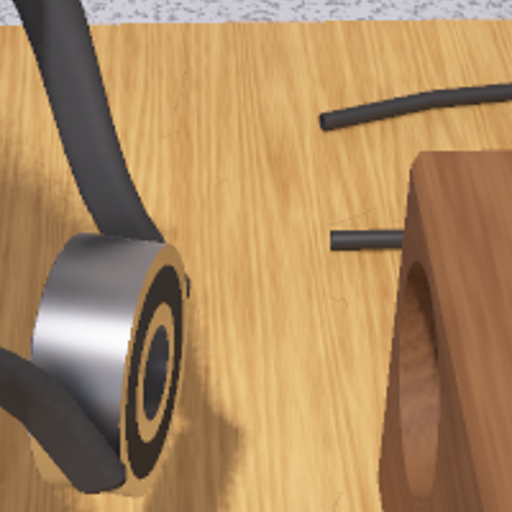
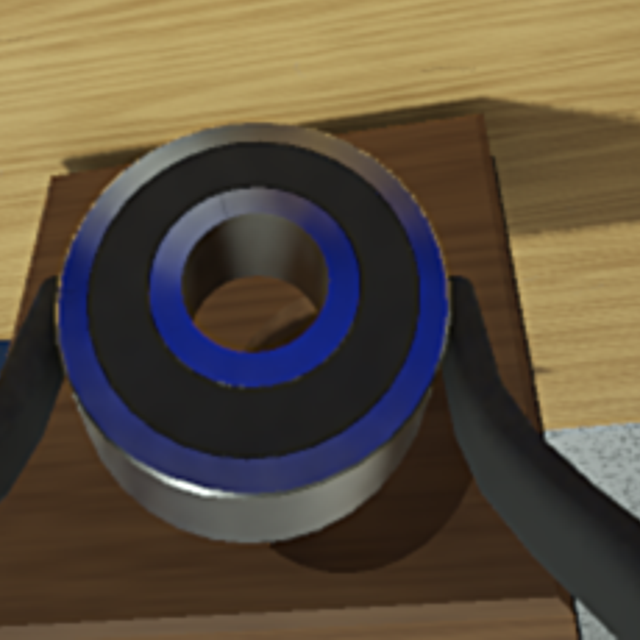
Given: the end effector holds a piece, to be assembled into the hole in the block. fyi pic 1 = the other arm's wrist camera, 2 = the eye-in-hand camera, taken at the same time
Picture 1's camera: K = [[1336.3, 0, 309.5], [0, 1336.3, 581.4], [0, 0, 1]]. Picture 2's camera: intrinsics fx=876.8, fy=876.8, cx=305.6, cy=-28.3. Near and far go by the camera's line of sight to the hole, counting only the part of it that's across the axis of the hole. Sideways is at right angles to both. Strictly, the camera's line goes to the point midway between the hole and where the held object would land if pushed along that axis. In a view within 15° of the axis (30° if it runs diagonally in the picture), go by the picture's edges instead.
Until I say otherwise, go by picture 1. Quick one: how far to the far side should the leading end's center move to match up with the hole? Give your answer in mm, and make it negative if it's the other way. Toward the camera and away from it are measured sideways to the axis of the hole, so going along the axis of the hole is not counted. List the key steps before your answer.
Picture 1: leading end at [156, 373], hole at [417, 386]
Picture 2: leading end at [256, 338], hole at [346, 413]
Let g be the gap along the axis, d the offset away from picture 1's camera, and s the offset downward in picture 1
s ≈ -3.6 mm
In picture 1 it looks 44.1 mm out along the axis: 0.99 g + 0.16 d = 44.1
In picture 2 it looks -4.8 mm across the axis (right is positive): 0.97 d - 0.24 s = -4.8
Solving: g = 45.5 mm, d = -5.8 mm
Answer: 5.8

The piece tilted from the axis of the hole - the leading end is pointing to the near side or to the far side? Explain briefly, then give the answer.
If it were straight, the piece would be seen about 92° from end-on
It's seen about 103° from end-on
Its tail end leans 103 - 92 = 11° to the far side, so its leading end points to the near side
Answer: near side

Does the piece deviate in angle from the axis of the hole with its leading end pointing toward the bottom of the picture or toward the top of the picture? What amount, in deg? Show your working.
Leading end at [156, 373]
10 mm back along its center line: [99, 364]
If it were straight, that would be at [96, 375]
The difference has a component of 10.6 px toward the top of the picture
At about 5.97 px/mm, that's 10.6 / 5.97 = 1.8 mm
Its tail end leans asin(1.8 / 10) = 10° that way, so its leading end points toward the bottom of the picture
Answer: down, 10°
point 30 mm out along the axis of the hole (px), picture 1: [247, 391]
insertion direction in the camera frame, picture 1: [1.00, -0.04, 0.07]
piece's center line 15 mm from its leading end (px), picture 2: [255, 279]
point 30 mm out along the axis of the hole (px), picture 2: [301, 336]
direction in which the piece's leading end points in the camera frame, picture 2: [-0.03, 0.72, 0.69]
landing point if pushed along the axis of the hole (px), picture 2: [336, 459]
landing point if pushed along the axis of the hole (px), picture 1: [422, 365]

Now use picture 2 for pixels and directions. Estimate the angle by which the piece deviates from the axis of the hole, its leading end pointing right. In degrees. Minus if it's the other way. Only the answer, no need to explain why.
-13

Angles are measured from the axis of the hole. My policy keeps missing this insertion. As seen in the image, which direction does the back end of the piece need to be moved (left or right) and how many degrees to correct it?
Left, 13 degrees
